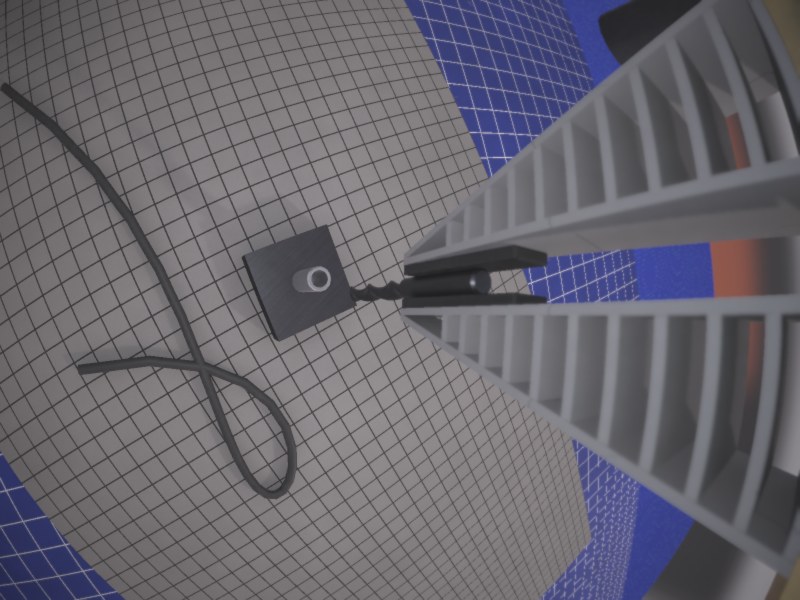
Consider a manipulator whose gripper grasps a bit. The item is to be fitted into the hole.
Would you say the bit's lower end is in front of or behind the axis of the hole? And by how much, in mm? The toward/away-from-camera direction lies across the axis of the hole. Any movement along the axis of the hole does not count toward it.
10.3 mm behind
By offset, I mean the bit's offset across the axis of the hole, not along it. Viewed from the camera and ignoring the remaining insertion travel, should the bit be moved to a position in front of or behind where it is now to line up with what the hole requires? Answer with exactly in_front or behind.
in_front
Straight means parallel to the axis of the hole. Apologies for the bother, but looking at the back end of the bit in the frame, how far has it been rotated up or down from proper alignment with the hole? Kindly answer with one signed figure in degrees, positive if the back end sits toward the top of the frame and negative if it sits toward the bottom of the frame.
+2°
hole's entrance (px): (319, 278)
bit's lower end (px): (353, 294)
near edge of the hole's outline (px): (311, 279)
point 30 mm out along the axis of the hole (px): (355, 273)
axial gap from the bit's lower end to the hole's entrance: 3.2 mm
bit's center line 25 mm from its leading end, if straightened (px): (388, 293)
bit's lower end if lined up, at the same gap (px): (322, 278)
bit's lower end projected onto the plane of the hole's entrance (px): (349, 294)
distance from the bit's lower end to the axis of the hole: 11.9 mm
